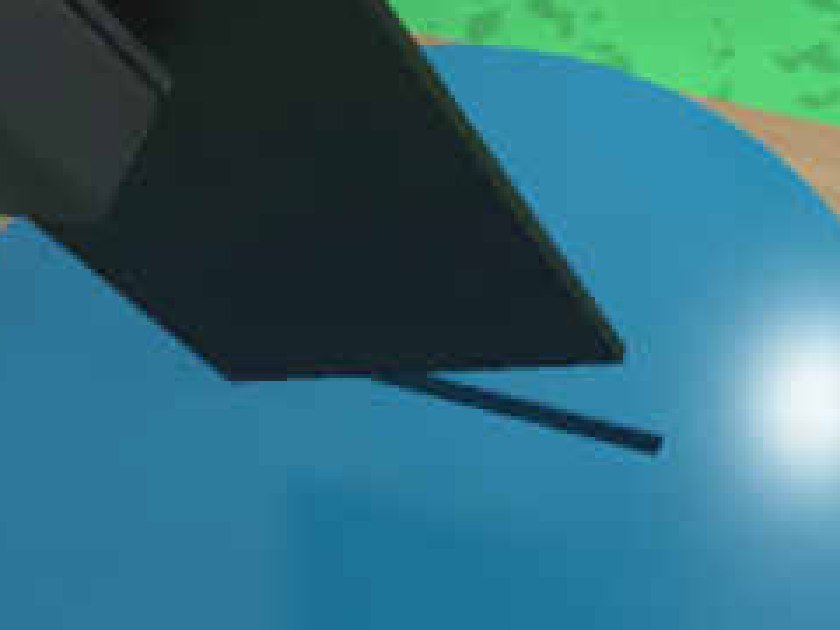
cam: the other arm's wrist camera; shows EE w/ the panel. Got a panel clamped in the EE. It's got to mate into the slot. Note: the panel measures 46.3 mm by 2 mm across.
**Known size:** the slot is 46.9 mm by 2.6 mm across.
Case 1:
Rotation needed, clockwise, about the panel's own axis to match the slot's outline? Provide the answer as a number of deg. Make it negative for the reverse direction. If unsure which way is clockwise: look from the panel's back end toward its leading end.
9.4
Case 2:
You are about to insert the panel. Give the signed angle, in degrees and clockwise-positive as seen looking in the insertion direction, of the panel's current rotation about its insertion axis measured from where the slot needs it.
-9.4°
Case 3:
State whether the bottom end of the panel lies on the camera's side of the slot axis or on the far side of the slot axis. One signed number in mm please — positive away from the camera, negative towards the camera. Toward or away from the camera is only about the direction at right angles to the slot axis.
-7
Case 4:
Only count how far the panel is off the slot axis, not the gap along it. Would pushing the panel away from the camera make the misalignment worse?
No
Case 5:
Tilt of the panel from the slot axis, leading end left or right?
Right
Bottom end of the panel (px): (419, 366)
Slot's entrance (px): (470, 395)
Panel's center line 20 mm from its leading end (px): (313, 258)
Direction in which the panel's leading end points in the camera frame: [0.30, 0.40, 0.87]
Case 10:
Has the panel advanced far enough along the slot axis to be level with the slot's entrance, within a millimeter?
No
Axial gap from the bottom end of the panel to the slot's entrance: 17 mm
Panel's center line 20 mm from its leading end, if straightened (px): (376, 240)
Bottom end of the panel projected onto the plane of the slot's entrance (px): (448, 454)
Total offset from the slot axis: 8 mm
